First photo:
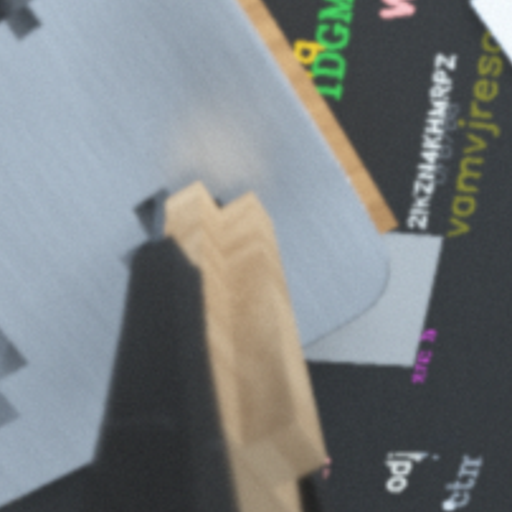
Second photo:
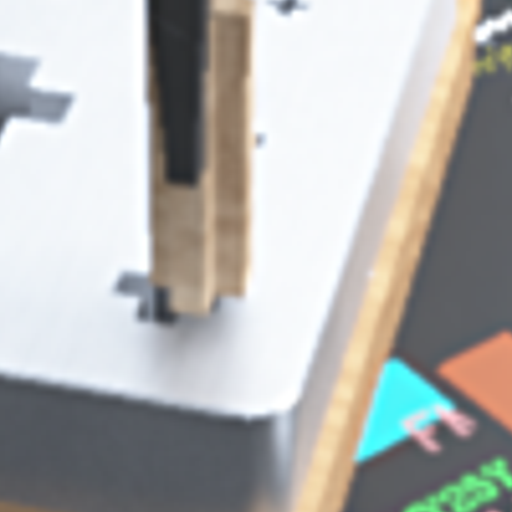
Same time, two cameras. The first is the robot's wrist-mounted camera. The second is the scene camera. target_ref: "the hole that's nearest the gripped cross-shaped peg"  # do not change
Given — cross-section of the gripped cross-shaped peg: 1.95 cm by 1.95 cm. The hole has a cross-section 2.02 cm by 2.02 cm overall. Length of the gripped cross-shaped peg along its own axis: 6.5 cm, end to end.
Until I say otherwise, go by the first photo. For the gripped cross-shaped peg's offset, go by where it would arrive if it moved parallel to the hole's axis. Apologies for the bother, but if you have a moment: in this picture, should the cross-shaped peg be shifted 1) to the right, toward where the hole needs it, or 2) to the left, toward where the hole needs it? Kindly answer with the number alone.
2
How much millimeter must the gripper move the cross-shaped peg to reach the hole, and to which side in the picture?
5.9 mm to the left
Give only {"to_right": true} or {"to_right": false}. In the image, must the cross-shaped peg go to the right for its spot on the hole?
{"to_right": false}
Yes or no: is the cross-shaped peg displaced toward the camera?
Yes
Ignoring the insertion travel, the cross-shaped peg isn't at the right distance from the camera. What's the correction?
Move it farther from the camera.
